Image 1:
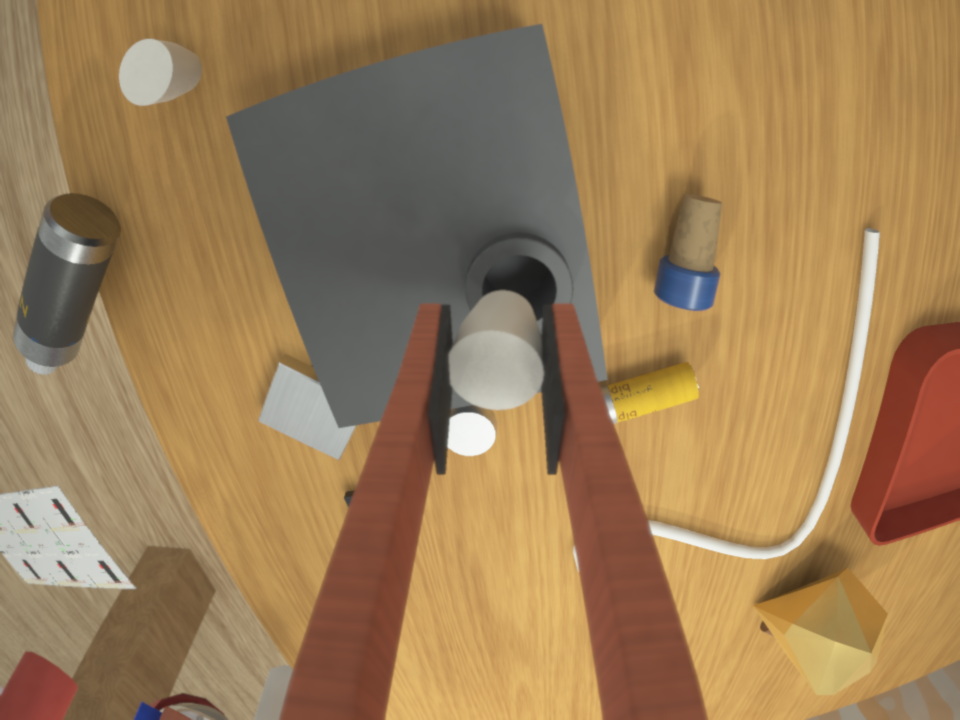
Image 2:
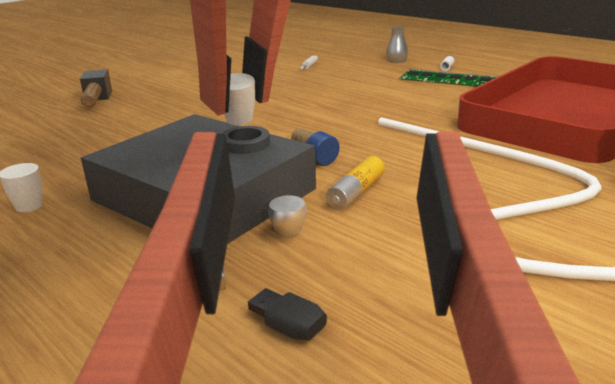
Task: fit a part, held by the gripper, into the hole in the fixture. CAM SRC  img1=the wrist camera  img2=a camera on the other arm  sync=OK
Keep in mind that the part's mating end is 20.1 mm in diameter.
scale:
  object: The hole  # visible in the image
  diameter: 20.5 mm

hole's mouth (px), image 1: [519, 291]
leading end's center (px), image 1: [504, 316]
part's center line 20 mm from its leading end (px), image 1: [496, 362]
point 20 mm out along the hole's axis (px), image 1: [522, 320]
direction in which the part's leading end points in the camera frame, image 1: [0.13, -0.57, 0.81]
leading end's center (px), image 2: [239, 118]
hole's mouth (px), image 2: [244, 134]
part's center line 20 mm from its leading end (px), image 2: [236, 87]
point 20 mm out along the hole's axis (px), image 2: [241, 102]
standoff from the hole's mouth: 11 mm
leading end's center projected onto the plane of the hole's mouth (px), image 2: [241, 137]
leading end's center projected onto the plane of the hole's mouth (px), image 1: [503, 300]
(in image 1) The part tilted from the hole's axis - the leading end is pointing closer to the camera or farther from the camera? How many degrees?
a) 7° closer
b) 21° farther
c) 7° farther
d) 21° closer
a
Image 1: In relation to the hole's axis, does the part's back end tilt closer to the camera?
no
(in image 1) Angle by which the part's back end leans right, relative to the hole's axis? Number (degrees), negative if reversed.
-6
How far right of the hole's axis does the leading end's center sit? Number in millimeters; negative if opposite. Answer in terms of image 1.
-5
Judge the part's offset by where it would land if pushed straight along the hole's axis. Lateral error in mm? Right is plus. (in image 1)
-5 mm
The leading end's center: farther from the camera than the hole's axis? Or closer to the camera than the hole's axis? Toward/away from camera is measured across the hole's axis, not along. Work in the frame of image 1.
farther
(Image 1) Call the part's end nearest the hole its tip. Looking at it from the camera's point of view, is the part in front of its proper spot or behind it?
behind
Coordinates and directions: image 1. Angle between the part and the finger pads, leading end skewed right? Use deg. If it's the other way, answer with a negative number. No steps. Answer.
6
